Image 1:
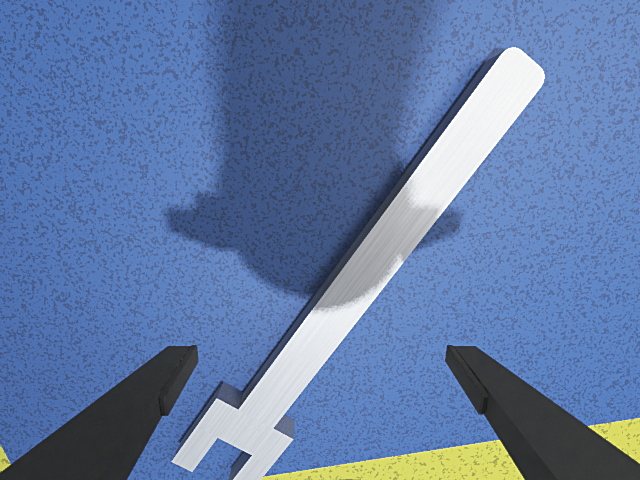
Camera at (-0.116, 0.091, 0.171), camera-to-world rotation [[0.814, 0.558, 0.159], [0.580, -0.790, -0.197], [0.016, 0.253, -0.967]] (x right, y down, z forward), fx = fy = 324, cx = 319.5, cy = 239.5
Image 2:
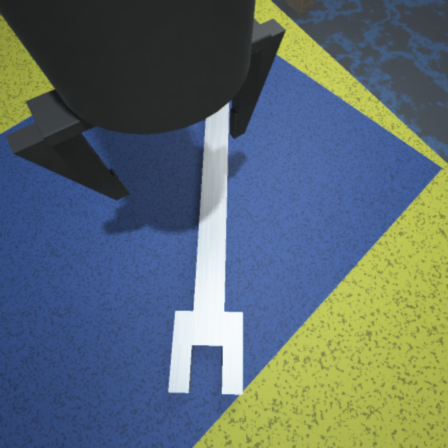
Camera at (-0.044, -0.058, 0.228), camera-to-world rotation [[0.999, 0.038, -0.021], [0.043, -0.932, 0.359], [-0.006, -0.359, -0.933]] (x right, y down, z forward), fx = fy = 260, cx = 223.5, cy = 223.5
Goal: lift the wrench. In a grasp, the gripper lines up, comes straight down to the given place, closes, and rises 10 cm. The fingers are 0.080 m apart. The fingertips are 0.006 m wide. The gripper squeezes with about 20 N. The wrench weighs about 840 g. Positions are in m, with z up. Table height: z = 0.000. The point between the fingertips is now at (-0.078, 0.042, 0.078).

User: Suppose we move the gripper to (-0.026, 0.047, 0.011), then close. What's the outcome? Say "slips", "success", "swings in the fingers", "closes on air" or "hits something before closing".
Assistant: hits something before closing

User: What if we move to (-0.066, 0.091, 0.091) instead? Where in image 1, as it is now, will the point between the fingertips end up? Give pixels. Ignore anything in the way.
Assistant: (468, 269)

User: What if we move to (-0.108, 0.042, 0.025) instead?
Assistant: (266, 252)
